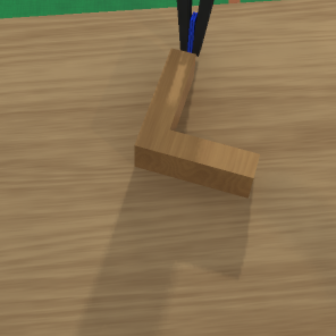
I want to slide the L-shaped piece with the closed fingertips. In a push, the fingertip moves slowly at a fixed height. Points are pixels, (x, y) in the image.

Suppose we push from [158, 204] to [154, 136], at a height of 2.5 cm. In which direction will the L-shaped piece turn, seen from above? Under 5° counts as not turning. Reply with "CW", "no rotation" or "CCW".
CW
